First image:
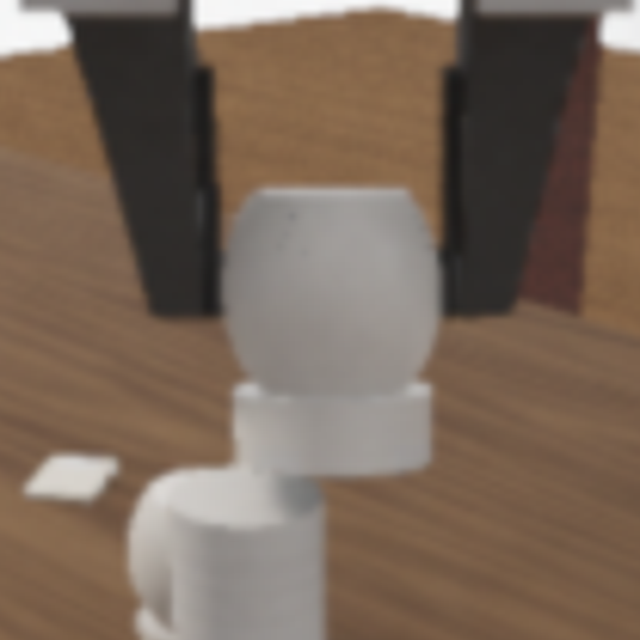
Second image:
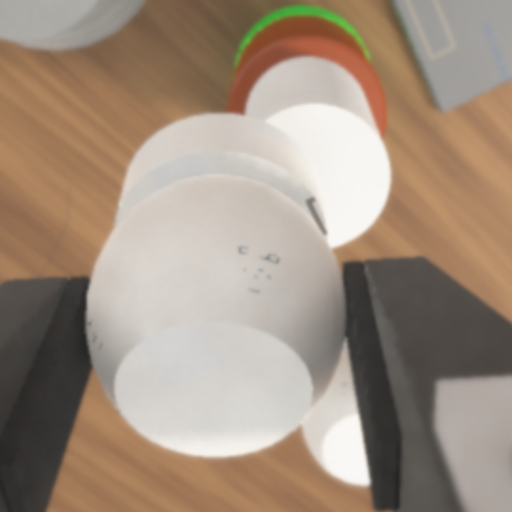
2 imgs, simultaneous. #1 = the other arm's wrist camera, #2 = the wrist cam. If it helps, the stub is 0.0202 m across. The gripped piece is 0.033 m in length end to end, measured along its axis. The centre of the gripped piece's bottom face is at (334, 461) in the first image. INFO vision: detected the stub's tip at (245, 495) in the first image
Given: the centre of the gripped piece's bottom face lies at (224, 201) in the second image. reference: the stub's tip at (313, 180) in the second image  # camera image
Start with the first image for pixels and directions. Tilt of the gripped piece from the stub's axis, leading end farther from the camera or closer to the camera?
Closer
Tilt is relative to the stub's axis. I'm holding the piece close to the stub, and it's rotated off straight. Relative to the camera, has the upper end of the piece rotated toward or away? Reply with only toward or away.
away
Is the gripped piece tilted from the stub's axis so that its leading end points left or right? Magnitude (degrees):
Right, 1°
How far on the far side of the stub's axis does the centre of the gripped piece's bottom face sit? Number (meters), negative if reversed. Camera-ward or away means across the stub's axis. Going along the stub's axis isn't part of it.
0.0004
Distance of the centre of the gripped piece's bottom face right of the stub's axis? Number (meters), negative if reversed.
0.0115
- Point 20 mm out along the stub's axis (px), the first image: (241, 343)
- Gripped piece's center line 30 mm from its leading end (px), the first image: (330, 214)
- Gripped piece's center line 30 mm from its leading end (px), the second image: (215, 373)
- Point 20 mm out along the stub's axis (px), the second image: (319, 244)
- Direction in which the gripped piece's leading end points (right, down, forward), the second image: [-0.04, -0.64, 0.77]
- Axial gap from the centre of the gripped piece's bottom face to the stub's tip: 0.0045 m
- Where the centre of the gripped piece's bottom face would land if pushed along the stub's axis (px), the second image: (226, 189)
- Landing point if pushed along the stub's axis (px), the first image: (334, 494)
